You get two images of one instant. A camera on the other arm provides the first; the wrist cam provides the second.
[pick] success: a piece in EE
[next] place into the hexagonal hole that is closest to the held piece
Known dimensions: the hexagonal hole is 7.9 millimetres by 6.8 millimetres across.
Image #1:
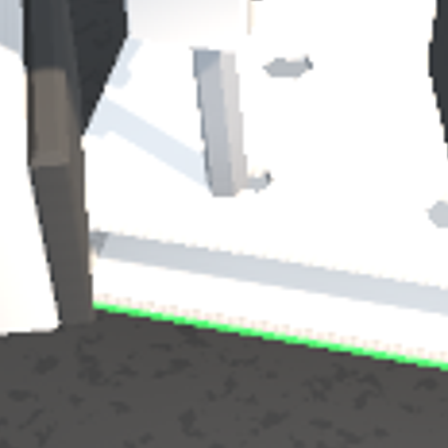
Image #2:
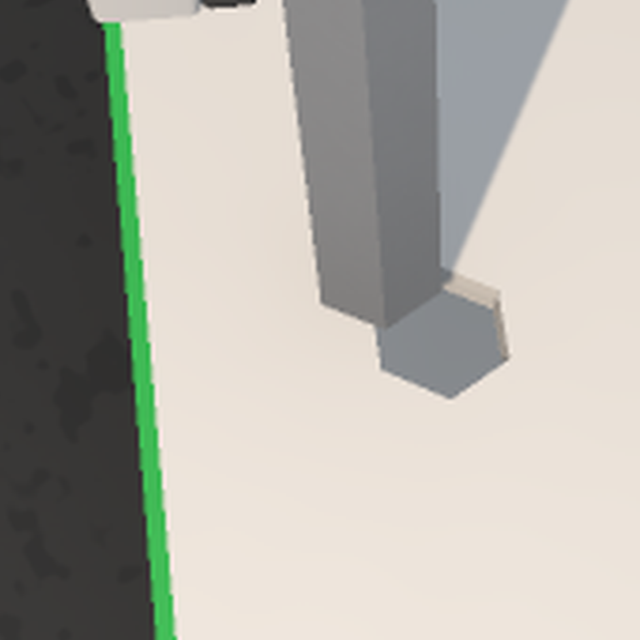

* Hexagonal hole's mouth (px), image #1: (252, 178)
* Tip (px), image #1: (227, 183)
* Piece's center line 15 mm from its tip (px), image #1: (221, 120)
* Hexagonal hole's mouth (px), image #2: (439, 329)
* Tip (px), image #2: (376, 267)
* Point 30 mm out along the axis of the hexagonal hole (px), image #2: (496, 67)
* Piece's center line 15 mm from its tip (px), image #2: (366, 130)
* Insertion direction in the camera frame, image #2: [0.09, 0.49, 0.87]
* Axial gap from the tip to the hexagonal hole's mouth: 0.5 mm
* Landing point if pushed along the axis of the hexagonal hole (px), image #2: (376, 271)
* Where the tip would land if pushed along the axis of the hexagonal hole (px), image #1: (227, 185)
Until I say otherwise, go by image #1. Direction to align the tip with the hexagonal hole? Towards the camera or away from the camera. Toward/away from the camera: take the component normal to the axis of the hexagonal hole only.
Away
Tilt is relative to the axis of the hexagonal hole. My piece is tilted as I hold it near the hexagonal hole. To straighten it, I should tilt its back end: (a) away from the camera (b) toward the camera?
a
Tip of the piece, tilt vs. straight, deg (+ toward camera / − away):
-4°
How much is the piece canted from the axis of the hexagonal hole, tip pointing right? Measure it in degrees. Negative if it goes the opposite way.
5
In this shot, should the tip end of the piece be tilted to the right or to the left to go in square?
It should be tilted to the left.
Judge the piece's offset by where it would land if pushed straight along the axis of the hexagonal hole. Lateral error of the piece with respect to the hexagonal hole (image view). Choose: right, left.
Left
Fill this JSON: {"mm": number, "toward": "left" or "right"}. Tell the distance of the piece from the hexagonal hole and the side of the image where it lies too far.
{"mm": 4.1, "toward": "left"}
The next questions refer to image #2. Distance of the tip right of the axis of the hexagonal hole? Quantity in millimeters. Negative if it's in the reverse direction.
-3.8
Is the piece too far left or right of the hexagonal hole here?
left
